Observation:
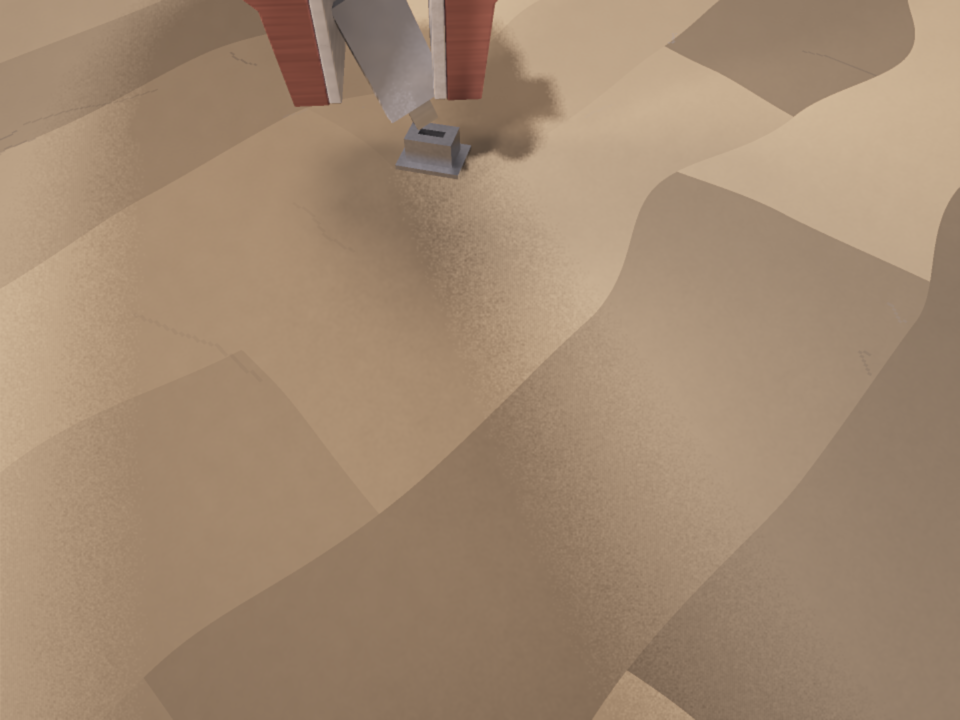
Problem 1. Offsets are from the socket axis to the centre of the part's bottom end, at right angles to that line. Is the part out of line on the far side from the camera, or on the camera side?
On the camera side, 1.6 mm.
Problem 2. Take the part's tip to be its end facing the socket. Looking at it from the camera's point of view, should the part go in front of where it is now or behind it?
behind
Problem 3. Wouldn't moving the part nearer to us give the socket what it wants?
No
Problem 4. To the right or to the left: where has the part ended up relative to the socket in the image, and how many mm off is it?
To the left, 0.7 mm
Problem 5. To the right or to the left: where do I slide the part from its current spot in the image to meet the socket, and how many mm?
To the right, 0.7 mm
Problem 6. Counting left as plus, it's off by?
0.7 mm
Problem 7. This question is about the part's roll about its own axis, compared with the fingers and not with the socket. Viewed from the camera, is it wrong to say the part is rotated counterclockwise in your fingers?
No
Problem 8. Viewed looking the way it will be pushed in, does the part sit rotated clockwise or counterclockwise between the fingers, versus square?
counterclockwise
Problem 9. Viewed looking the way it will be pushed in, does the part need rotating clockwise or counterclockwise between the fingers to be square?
clockwise
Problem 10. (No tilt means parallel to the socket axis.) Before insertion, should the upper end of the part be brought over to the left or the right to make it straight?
right
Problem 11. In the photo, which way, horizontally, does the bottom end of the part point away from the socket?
Right
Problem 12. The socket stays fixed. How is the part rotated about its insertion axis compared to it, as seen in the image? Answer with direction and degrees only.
counterclockwise 39.2 degrees
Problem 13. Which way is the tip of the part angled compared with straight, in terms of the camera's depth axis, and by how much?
Toward the camera, 10.8°
